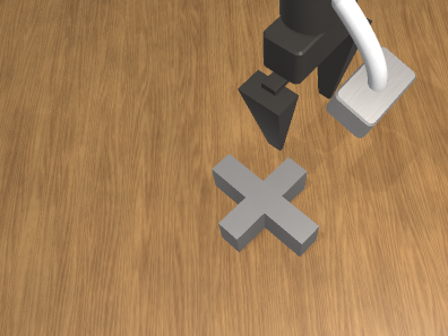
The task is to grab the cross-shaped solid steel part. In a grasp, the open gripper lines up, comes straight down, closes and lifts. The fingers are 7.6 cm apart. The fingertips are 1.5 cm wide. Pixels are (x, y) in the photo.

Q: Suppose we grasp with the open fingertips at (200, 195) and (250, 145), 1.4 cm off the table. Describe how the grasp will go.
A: It swings in the fingers, since they grip too far from its center of mass.
